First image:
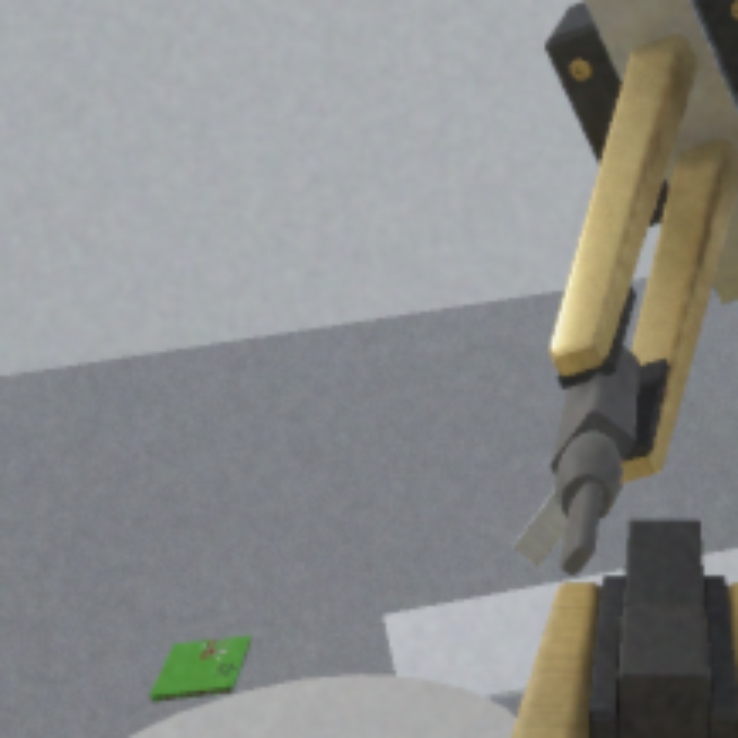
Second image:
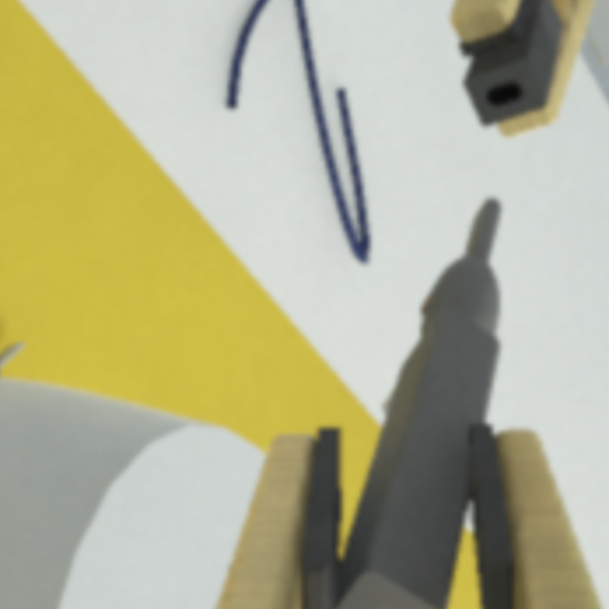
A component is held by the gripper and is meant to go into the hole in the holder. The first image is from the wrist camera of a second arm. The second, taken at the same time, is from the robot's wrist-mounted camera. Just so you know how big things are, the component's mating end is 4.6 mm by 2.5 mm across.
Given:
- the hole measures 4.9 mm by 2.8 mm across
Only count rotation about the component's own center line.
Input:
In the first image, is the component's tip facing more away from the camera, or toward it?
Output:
Toward
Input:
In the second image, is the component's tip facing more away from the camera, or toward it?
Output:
Away
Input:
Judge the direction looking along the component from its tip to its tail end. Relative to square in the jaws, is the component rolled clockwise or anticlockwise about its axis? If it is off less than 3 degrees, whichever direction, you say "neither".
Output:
Anticlockwise
